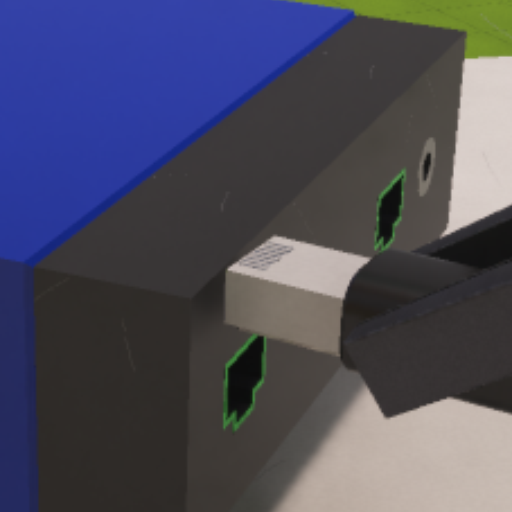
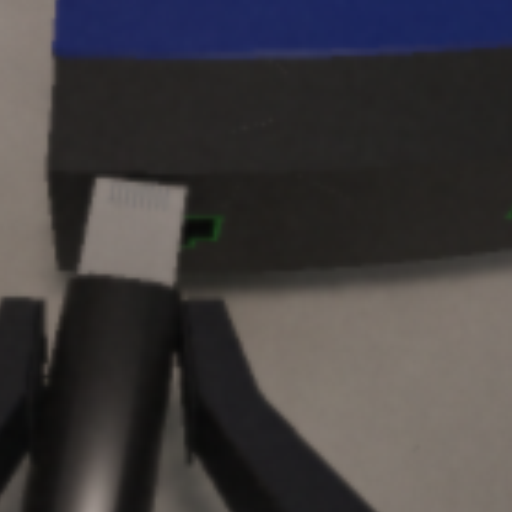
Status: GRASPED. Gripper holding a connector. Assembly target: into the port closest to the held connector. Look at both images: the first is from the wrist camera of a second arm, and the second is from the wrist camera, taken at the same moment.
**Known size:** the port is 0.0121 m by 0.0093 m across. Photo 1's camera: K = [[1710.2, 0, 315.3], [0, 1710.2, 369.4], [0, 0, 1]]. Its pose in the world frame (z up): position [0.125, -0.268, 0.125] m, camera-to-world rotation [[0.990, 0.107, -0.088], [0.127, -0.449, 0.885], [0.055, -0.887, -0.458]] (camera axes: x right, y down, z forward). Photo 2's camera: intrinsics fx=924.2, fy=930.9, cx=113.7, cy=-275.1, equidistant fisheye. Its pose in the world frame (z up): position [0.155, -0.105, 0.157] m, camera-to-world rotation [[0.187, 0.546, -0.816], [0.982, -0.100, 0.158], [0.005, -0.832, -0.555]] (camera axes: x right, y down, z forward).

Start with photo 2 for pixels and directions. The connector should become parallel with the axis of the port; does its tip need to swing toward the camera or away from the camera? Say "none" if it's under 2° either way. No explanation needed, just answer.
none
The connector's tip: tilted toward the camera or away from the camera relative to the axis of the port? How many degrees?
Away, 1°
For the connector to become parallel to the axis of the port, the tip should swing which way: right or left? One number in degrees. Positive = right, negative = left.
-7
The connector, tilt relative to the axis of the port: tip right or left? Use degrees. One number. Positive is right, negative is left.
7
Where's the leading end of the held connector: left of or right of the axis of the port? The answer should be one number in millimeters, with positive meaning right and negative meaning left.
-4.5
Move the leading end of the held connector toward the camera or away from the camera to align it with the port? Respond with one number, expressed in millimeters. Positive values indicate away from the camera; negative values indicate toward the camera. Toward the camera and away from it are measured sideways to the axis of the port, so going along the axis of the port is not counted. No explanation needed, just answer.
15.4
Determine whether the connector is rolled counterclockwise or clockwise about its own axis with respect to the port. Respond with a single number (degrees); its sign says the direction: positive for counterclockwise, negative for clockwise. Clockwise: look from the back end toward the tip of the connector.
0
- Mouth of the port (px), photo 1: [245, 373]
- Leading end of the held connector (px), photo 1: [248, 278]
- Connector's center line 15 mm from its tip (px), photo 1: [366, 307]
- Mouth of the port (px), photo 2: [173, 229]
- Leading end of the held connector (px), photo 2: [140, 193]
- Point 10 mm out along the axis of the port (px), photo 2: [174, 290]
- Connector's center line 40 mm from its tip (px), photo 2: [91, 483]
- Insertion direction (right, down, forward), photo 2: [0.02, -0.56, 0.83]
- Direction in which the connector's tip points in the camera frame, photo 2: [0.15, -0.54, 0.83]
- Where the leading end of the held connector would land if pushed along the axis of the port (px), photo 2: [140, 181]
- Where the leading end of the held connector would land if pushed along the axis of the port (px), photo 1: [233, 275]
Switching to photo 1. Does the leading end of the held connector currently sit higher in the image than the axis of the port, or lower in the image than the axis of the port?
Higher
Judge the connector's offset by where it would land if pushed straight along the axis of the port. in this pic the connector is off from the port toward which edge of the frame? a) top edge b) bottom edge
a
